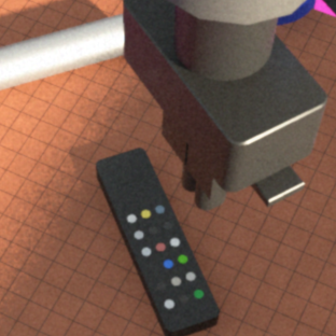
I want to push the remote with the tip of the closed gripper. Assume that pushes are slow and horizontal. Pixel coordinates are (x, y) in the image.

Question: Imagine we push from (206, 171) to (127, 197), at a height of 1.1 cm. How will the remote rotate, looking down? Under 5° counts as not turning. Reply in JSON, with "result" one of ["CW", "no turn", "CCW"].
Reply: {"result": "CCW"}
